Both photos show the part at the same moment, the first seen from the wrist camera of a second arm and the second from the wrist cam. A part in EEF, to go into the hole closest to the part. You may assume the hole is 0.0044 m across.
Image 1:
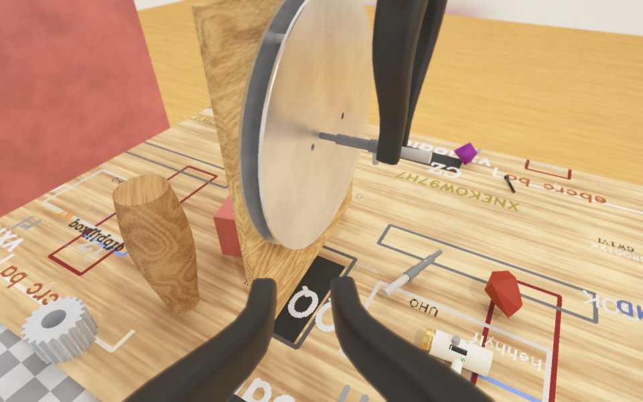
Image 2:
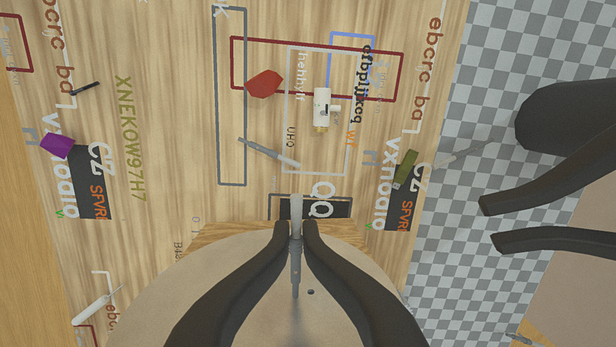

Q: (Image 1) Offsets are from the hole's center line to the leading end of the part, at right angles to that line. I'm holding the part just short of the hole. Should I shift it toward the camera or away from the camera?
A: I should shift it toward the camera.

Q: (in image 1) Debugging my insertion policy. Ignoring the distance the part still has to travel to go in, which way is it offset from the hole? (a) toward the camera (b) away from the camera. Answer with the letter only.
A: b

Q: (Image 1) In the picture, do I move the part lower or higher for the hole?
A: Move it lower in the picture.

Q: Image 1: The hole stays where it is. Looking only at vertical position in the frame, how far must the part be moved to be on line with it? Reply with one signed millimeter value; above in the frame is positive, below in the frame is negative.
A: -7 mm

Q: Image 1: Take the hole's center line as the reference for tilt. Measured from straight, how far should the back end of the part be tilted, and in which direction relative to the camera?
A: 2°, away from the camera
